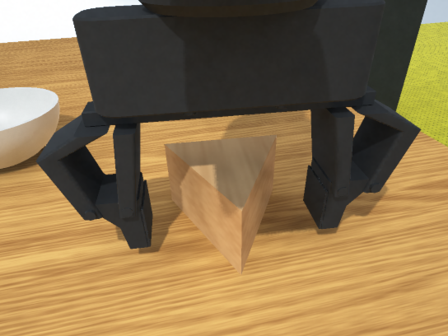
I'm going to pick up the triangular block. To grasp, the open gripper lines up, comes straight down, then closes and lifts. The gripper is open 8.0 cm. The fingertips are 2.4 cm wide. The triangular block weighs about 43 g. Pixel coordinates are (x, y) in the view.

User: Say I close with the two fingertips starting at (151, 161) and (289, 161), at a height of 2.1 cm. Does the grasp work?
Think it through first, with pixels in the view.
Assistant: Way in: clear.
The fingers overlap it by 1.6 cm from their tips.
Width at the pads: 5.9 cm
Once gripped, the pads press on it head-on.
Weight: about 43 g
Center of mass: (227, 189), 1.9 cm horizontally from the middle of where it's gripped
The pads can hold that.
Answer: Yes
